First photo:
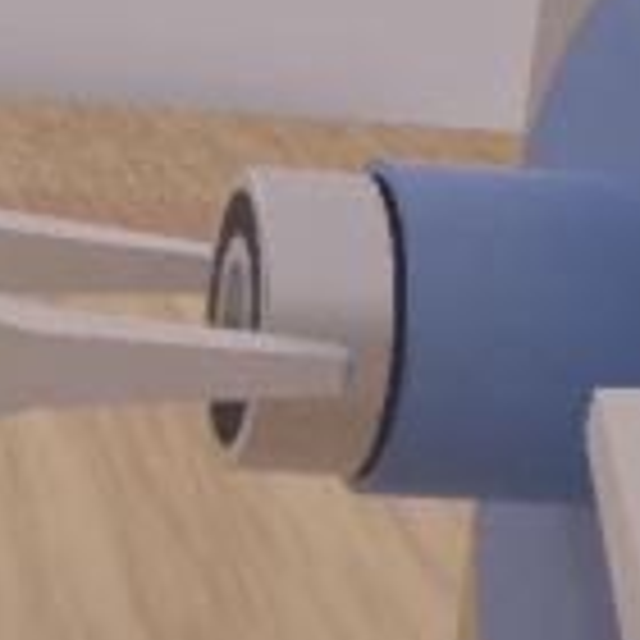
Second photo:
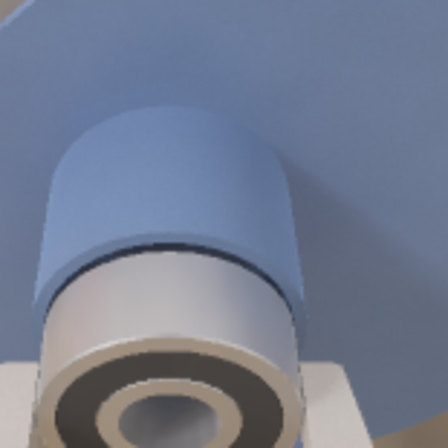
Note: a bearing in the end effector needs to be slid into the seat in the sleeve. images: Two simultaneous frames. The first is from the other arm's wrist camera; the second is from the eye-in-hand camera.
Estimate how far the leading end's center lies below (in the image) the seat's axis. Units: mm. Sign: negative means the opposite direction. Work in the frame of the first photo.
0.0

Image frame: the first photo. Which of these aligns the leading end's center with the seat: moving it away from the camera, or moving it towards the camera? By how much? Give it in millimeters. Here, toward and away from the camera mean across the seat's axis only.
0.0 mm
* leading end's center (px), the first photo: [352, 324]
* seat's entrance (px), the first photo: [365, 325]
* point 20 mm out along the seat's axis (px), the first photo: [203, 315]
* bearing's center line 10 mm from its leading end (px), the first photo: [271, 319]
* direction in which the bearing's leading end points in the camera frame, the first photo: [0.99, 0.07, 0.13]
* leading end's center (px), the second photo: [169, 343]
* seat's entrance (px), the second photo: [169, 335]
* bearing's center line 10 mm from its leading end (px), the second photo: [169, 397]
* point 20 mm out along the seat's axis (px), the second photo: [169, 447]
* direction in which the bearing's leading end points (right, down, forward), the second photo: [0.00, -0.69, 0.73]
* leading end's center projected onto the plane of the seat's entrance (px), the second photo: [169, 335]
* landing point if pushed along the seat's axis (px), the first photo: [365, 325]
